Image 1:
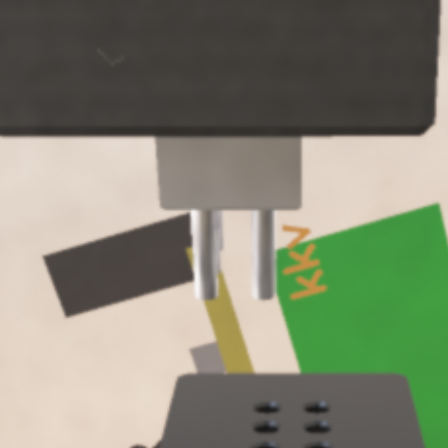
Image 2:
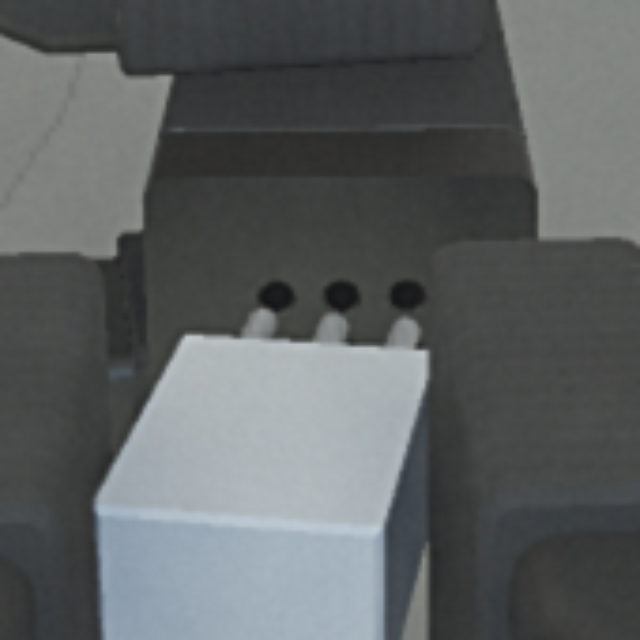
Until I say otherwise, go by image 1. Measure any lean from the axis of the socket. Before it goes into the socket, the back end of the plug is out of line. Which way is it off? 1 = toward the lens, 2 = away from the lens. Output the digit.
1

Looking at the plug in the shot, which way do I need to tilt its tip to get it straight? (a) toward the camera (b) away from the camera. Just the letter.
a

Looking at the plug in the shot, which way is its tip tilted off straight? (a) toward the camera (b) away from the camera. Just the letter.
b

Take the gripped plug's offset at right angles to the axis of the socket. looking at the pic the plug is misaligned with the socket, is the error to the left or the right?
to the left

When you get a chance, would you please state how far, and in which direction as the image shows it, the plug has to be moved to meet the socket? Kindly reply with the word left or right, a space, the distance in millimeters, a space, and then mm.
right 3 mm

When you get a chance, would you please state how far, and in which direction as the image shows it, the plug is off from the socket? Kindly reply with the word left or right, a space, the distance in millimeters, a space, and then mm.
left 3 mm
